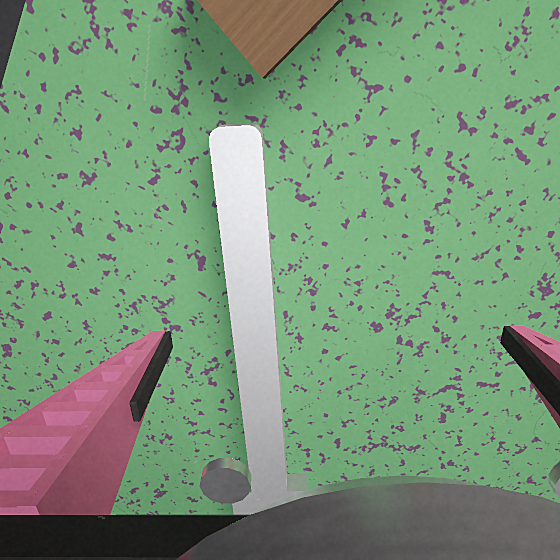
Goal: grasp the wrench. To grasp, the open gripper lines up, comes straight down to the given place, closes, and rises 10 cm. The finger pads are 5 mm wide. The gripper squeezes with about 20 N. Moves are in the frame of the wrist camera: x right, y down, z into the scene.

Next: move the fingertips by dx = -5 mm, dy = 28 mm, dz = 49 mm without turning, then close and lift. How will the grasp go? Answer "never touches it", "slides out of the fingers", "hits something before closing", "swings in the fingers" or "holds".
holds
